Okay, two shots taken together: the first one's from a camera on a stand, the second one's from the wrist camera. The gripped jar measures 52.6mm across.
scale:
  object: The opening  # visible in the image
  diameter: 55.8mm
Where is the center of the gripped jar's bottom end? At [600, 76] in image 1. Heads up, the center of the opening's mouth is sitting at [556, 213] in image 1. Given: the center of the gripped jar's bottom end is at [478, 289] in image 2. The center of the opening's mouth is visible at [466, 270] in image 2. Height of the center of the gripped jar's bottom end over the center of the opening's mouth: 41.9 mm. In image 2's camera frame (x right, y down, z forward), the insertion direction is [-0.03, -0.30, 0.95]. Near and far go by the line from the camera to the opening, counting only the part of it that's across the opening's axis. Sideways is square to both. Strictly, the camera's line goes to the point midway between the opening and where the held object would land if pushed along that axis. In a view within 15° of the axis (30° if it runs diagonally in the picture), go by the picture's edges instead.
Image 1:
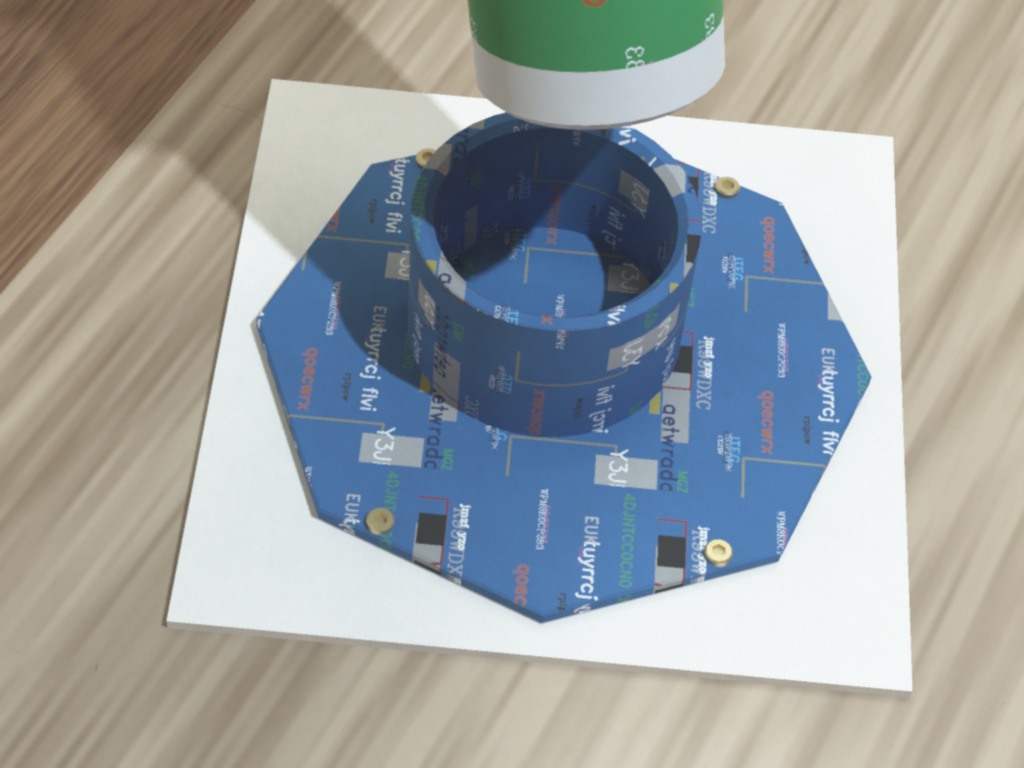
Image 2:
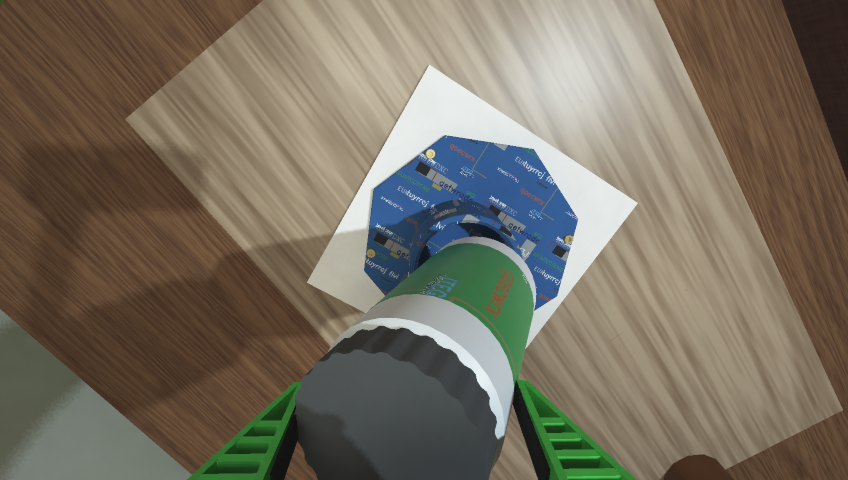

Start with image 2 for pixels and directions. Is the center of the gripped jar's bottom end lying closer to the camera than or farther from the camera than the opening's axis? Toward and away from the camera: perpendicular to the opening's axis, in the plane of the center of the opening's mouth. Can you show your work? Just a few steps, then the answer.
Image 2: leading end at [478, 289], opening at [466, 270]
Image 1: leading end at [600, 76], opening at [556, 213]
Let g be the gap along the axis, d the offset away from image 2's camera, and s the offset to the right in image 2
s ≈ 2.7 mm
In image 2 it looks 10.5 mm out along the axis: 0.39 g + 0.92 d - 0.01 s = 10.5
In image 1 it looks 29.7 mm out along the axis: 0.65 g - 0.6 d - 0.46 s = 29.7
Solving: g = 41.8 mm, d = -6.3 mm
Answer: Closer
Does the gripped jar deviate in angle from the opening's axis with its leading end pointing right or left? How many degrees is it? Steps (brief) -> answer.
Leading end at [478, 289]
50 mm back along its center line: [448, 339]
If it were straight, that would be at [501, 349]
The difference has a component of 46.7 px left
At about 2.83 px/mm, that's 46.7 / 2.83 = 16.5 mm
Its tail end leans asin(16.5 / 50) = 19° that way, so its leading end points right
Answer: Right, 19°
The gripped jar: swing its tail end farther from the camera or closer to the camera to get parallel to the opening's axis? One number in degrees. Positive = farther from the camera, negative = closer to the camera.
10
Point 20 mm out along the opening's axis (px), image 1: [563, 154]
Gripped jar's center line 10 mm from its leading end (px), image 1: [597, 32]
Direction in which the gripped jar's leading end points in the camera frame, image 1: [0.08, 0.83, 0.55]
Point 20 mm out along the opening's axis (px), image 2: [471, 284]
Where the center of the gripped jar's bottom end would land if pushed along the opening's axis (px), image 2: [467, 259]
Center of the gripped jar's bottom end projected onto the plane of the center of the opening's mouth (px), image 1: [584, 205]
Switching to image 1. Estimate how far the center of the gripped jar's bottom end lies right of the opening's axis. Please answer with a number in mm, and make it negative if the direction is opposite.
5.9
